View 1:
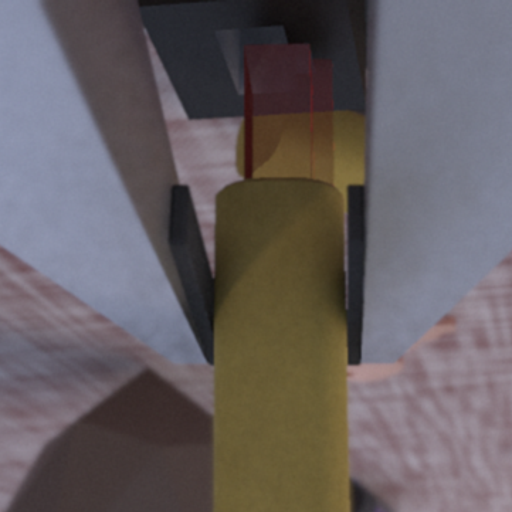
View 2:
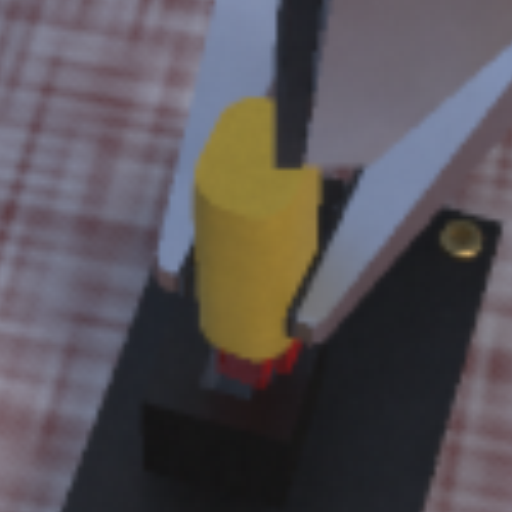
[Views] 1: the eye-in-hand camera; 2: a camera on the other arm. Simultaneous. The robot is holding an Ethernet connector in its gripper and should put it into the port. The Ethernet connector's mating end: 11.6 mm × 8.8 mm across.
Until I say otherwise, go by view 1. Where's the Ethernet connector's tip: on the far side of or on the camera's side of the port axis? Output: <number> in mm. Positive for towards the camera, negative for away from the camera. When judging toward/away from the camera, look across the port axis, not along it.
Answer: 1.6

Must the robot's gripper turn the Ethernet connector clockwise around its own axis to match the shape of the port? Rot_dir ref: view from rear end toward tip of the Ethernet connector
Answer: no

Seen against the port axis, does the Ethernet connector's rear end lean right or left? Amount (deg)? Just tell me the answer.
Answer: right, 1 degree

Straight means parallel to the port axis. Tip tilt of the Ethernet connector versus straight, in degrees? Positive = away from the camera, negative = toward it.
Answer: -6°

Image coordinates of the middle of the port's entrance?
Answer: x=259, y=61

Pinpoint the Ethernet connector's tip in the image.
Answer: x=280, y=69

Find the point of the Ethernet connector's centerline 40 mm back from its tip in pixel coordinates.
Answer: x=282, y=445

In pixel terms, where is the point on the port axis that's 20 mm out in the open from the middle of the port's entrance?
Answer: x=255, y=232

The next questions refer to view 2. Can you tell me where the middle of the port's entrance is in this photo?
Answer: x=237, y=354

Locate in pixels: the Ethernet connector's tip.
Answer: x=257, y=345

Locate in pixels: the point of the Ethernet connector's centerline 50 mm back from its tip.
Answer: x=256, y=183

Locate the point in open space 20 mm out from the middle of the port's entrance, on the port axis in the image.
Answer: x=240, y=282

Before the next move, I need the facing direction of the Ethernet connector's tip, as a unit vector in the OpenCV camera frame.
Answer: [0.02, 0.44, 0.90]

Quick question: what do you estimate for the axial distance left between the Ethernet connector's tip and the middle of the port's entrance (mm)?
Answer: 1.9 mm

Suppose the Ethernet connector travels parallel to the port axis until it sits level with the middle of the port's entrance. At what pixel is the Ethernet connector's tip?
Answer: x=257, y=352

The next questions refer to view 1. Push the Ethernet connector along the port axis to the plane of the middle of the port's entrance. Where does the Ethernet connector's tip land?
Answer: x=280, y=54

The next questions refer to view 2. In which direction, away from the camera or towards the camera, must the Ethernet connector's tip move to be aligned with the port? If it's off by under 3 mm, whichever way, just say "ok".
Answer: ok

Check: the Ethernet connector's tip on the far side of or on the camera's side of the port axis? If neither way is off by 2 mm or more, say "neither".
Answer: neither
